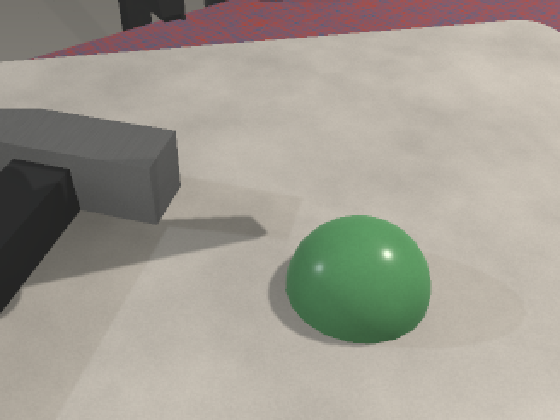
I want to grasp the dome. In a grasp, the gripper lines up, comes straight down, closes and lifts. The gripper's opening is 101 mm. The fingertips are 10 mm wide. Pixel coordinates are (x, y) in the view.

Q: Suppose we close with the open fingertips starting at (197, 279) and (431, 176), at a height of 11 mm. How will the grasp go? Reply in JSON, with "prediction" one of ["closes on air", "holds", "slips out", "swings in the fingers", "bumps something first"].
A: {"prediction": "slips out"}
